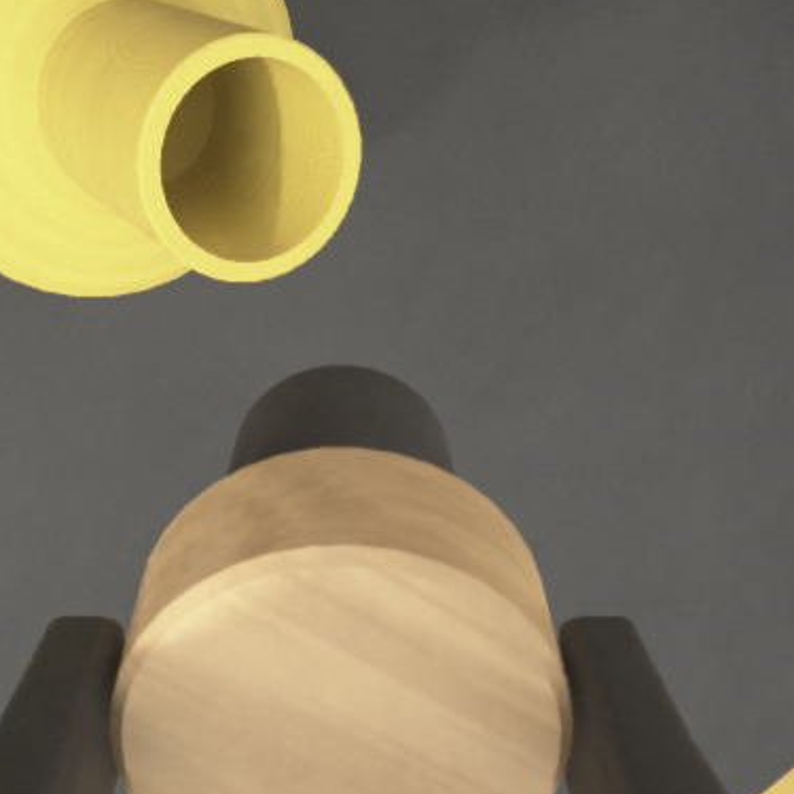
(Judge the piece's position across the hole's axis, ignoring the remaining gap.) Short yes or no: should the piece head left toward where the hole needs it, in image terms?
No
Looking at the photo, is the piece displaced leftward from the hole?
Yes
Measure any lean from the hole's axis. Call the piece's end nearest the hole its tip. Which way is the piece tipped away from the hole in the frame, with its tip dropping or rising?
rising
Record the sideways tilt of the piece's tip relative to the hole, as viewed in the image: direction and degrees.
Right, 28°
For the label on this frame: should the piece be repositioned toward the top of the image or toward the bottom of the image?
Top
